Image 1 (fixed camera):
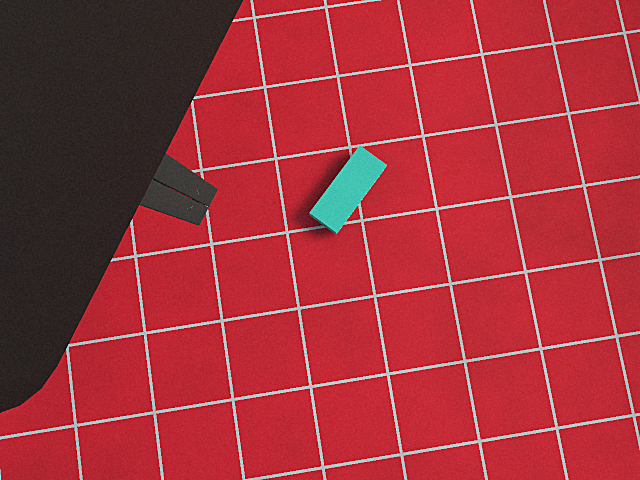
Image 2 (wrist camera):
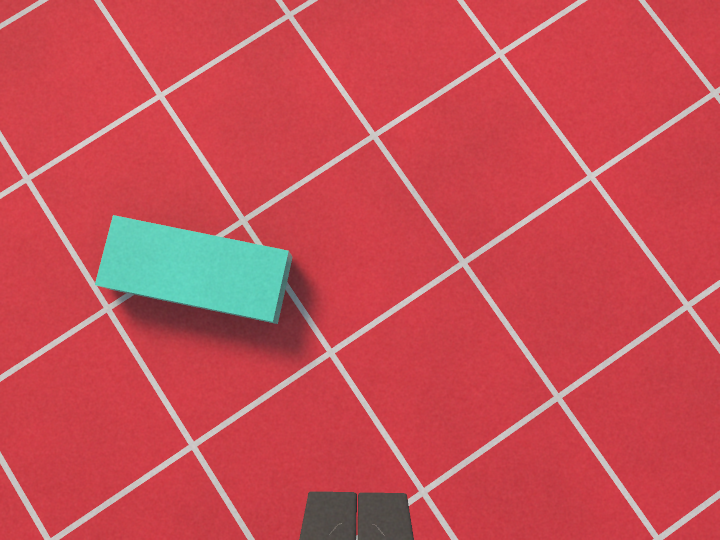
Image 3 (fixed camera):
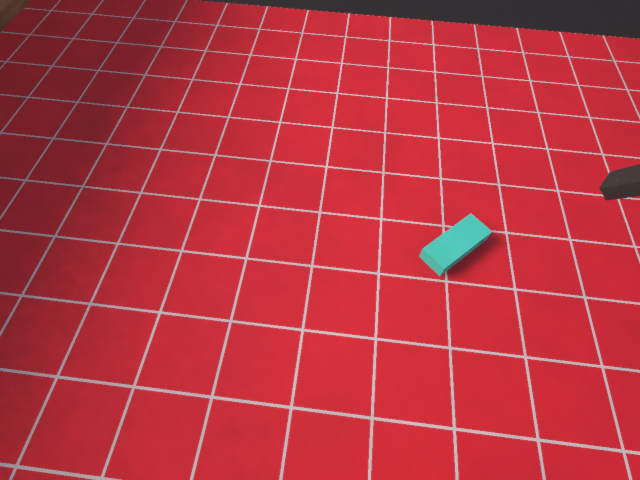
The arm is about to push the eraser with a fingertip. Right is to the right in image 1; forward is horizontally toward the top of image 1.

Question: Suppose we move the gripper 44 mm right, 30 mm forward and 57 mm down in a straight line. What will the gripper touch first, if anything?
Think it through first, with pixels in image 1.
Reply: Path of the gripper's tip: (202, 204) to (306, 171)
Height above the table: 74 mm to 17 mm
Nothing is in the way.
Answer: Nothing
